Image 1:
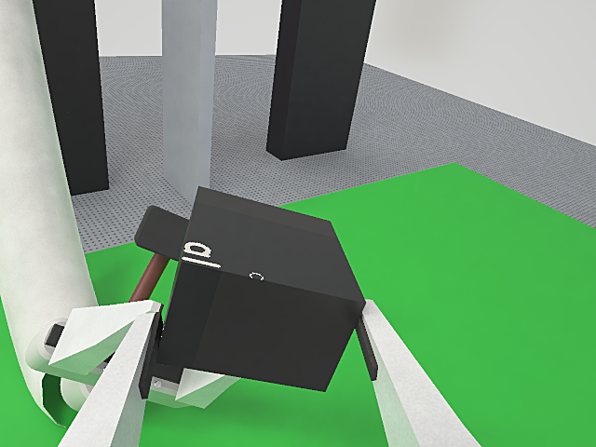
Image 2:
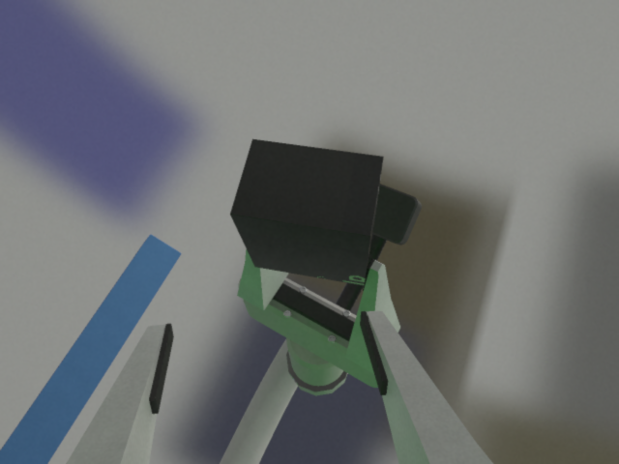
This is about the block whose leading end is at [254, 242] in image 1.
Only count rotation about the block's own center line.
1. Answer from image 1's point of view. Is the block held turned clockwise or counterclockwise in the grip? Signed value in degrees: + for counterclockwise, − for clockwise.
-19
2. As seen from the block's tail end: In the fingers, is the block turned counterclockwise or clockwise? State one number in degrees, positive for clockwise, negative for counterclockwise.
19
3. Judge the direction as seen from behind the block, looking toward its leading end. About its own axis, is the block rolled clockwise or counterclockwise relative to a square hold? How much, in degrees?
Clockwise, 19 degrees
